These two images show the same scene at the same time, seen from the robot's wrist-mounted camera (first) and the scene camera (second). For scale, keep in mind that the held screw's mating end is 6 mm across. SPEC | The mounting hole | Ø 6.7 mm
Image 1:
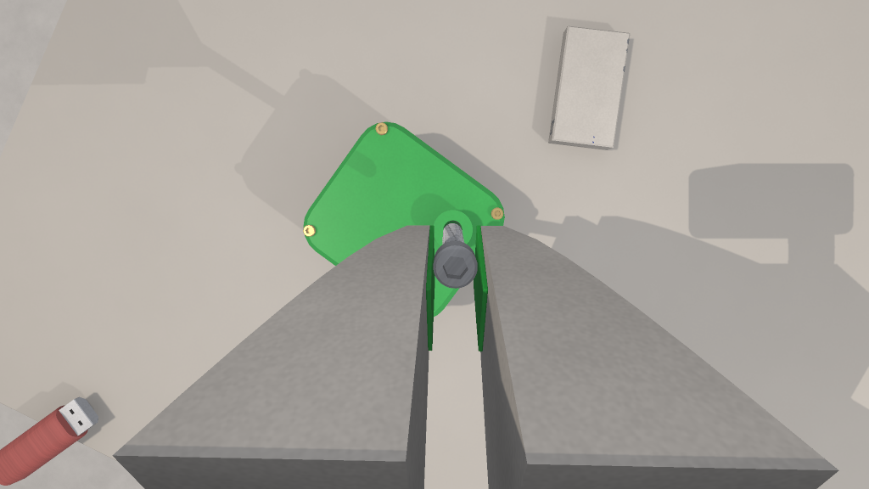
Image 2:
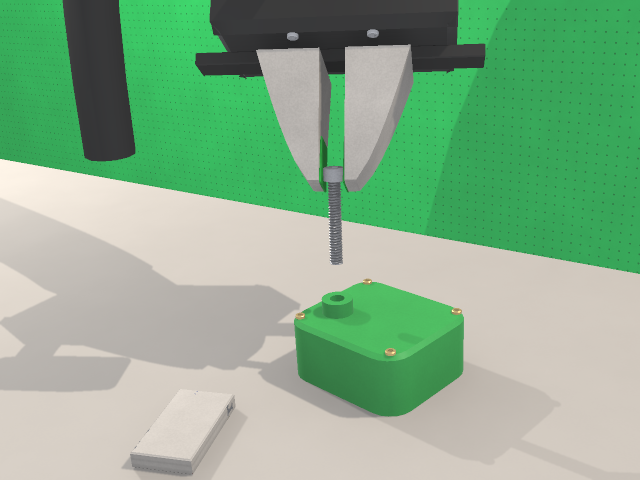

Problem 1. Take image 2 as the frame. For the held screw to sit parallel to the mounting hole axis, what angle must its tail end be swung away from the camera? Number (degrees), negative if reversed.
-9

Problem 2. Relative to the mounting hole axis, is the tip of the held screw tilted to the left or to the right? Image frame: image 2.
left

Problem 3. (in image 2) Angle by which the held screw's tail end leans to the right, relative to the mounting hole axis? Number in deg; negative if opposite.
2

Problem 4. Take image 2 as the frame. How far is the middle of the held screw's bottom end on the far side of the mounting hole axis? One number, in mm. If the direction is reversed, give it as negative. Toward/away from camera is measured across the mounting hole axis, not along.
0
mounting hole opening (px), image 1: (452, 229)
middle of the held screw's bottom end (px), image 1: (452, 232)
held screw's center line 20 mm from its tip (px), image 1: (453, 245)
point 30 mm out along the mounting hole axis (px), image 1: (454, 231)
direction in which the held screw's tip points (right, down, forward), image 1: [0.03, -0.20, 0.98]
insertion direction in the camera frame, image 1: [0.02, -0.05, 1.00]
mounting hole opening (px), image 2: (337, 298)
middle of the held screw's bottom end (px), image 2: (336, 263)
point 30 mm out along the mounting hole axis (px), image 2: (333, 236)
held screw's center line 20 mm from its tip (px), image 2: (335, 219)
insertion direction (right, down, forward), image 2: [0.06, 0.92, 0.38]
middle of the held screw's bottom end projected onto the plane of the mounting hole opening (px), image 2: (338, 297)
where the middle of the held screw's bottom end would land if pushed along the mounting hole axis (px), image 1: (451, 231)
